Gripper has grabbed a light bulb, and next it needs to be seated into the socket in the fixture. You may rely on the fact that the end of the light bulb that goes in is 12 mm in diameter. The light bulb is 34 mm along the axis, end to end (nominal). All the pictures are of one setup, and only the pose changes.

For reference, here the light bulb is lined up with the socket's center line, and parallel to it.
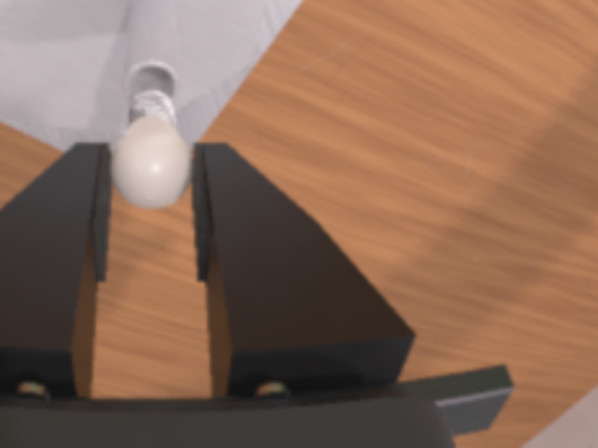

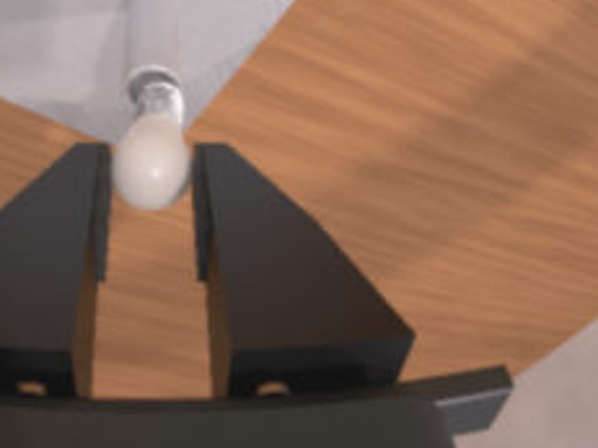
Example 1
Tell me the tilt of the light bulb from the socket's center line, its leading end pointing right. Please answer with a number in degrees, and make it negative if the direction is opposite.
6

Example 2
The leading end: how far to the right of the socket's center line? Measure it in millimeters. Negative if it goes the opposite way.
2.3

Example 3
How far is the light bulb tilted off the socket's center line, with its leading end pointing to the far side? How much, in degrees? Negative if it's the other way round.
0

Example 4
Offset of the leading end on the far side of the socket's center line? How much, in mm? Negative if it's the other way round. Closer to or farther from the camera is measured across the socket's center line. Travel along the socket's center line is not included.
1.0

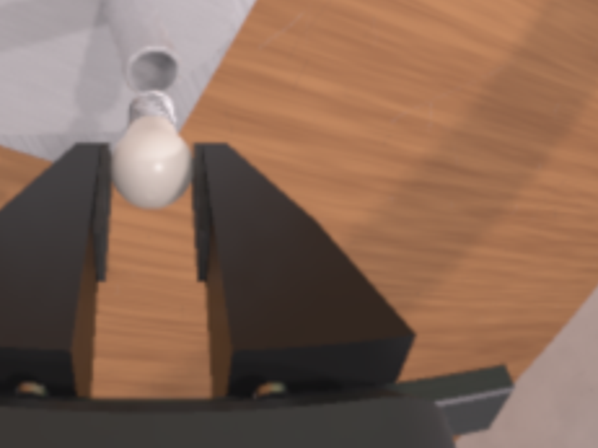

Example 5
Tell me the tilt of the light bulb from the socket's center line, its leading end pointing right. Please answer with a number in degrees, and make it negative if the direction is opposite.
11

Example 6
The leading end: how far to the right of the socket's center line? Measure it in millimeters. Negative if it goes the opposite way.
-3.9

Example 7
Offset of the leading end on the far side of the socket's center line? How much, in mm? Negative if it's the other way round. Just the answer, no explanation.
5.3

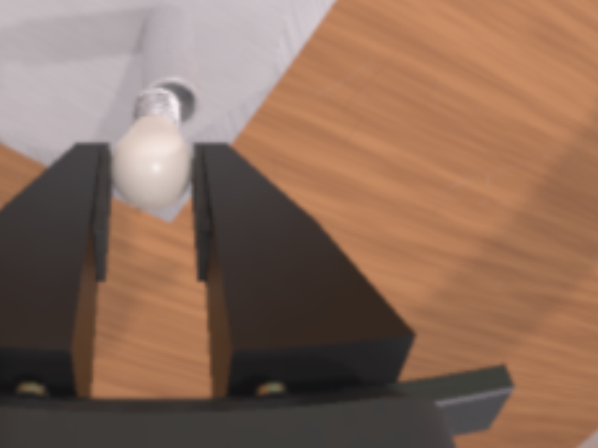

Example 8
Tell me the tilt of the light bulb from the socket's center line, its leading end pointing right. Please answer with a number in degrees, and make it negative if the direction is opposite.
4

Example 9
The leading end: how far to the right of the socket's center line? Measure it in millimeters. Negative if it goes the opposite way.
-3.5

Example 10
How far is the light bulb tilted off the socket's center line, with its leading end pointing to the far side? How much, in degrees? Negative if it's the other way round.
-6

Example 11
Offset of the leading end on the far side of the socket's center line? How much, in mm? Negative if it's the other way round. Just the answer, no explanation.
-0.3

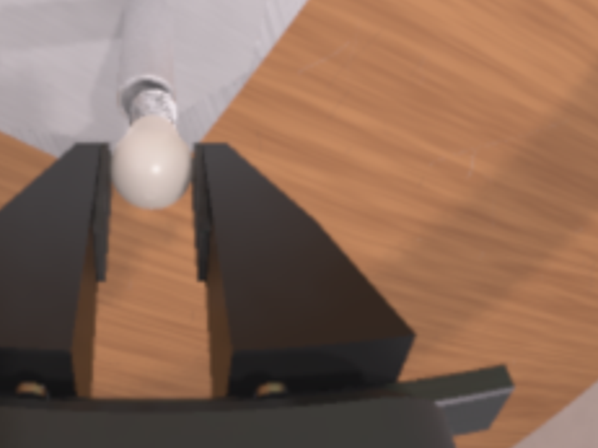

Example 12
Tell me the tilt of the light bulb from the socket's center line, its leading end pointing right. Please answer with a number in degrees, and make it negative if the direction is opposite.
1

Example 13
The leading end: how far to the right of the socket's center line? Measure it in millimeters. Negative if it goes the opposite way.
2.0

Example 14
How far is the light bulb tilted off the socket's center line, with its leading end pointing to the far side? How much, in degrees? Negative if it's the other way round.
0

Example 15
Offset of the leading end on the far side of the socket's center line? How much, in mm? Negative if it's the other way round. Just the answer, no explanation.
0.6

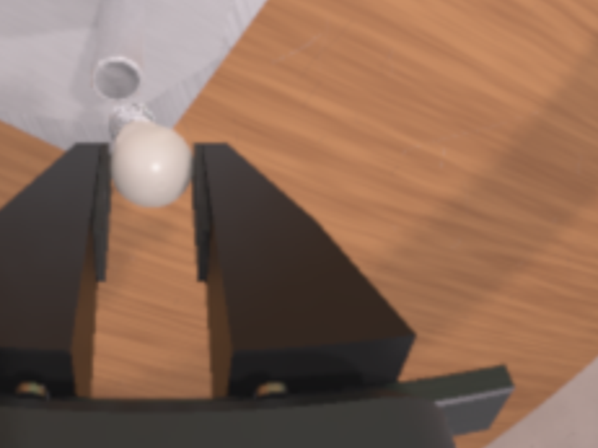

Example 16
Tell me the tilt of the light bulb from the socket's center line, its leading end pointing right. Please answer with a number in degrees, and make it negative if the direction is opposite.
-13

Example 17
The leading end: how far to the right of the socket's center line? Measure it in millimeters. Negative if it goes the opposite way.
4.2

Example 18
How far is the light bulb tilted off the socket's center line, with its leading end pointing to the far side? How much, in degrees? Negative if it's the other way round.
11

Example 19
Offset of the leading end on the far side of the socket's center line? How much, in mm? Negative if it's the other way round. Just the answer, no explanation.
-1.5

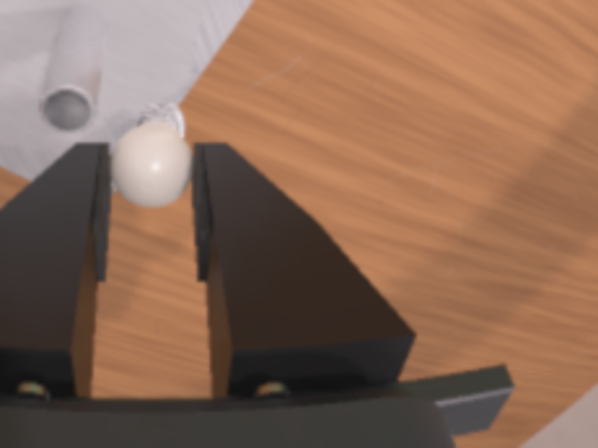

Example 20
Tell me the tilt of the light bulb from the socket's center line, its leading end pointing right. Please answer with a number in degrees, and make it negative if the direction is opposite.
8

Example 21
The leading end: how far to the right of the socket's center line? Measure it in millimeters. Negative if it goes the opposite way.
25.1

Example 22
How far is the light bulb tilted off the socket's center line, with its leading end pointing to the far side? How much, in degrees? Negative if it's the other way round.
9

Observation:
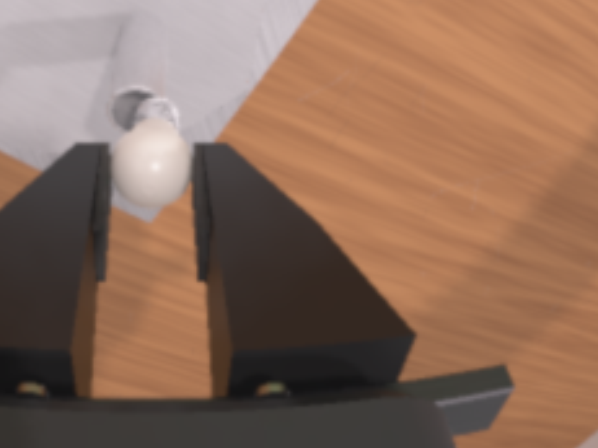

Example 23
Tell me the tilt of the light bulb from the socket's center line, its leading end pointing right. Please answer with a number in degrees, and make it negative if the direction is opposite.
2

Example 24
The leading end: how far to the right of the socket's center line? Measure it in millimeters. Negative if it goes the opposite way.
5.7

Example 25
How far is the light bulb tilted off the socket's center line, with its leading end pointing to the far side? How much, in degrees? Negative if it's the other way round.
3

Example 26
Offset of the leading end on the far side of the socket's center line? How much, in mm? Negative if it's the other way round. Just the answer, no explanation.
-0.9
